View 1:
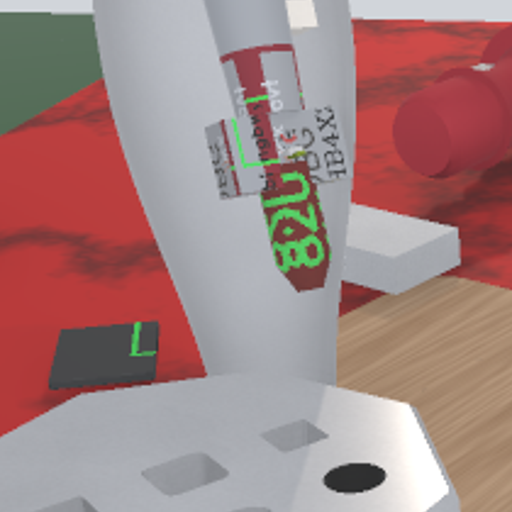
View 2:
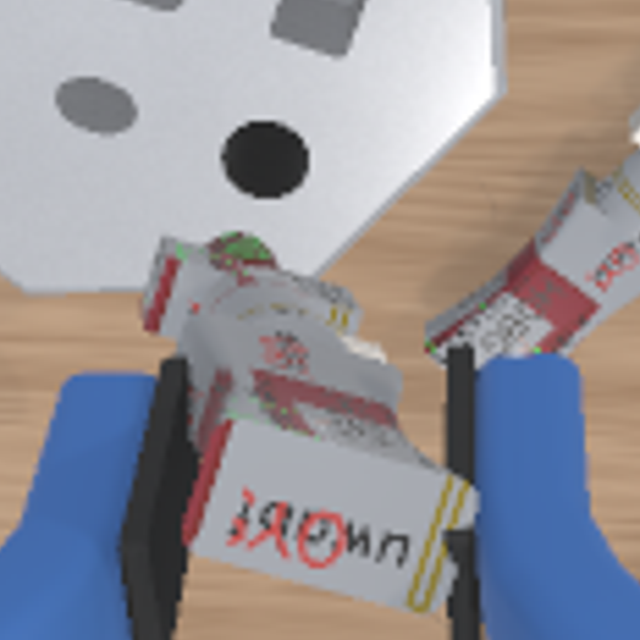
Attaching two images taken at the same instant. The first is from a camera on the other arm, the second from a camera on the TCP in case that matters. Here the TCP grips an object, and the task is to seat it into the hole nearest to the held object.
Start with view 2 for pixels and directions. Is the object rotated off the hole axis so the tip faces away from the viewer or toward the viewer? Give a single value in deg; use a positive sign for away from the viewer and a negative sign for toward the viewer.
20
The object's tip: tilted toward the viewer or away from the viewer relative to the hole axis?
Away
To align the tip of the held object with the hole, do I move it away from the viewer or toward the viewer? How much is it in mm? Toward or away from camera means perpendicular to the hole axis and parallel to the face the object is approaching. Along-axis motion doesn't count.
4 mm away
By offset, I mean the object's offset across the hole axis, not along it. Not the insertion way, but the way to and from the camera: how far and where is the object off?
4 mm too close to the camera
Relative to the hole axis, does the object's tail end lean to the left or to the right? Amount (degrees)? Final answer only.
7° right
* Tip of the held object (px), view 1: (310, 289)
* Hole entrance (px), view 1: (354, 477)
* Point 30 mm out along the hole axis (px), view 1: (334, 288)
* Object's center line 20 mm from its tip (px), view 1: (277, 143)
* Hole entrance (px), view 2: (265, 160)
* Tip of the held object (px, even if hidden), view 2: (232, 265)
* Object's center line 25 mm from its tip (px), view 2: (255, 325)
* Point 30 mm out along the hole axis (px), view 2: (237, 307)
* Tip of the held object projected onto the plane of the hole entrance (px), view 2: (260, 126)
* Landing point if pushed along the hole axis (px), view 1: (332, 472)
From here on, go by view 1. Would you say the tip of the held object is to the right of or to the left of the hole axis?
Left
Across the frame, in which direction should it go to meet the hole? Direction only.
right
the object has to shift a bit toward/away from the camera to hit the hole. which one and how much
toward, 2 mm
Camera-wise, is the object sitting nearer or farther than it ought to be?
farther
